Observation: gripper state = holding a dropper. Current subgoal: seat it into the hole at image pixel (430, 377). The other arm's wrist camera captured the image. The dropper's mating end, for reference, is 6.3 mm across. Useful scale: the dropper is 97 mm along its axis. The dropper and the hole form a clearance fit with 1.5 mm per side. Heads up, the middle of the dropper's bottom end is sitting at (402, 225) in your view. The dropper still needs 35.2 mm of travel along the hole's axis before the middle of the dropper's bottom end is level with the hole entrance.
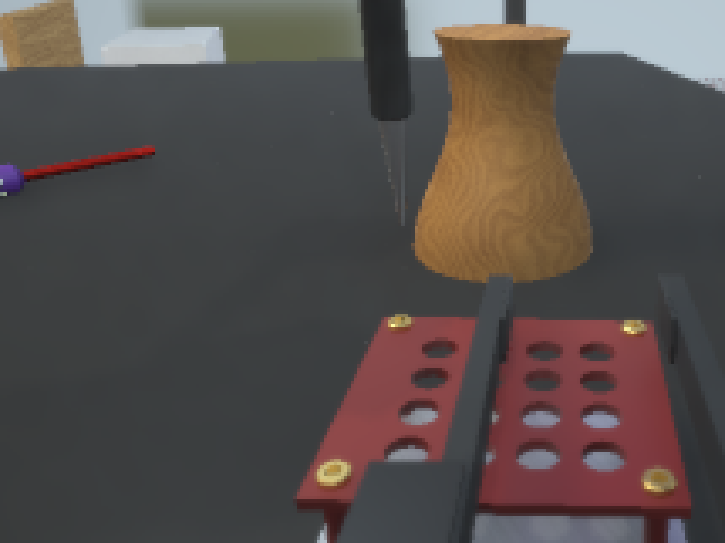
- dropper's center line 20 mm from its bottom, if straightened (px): (398, 141)
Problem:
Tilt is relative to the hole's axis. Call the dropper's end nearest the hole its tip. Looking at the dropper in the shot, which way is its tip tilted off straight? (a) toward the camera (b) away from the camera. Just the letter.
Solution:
b
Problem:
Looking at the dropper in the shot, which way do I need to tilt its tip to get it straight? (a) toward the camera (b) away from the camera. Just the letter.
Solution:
a
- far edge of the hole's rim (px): (429, 367)
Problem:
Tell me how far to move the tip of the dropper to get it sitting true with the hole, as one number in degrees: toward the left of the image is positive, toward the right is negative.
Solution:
2°
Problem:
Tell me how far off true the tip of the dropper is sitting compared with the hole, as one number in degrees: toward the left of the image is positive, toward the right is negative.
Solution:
-2°
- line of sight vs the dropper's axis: 64°
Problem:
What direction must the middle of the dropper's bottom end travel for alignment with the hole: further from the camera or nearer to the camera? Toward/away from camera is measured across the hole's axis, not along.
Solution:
nearer
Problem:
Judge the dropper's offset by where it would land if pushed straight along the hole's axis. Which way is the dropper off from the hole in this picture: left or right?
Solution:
left
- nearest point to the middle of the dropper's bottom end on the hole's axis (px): (424, 239)
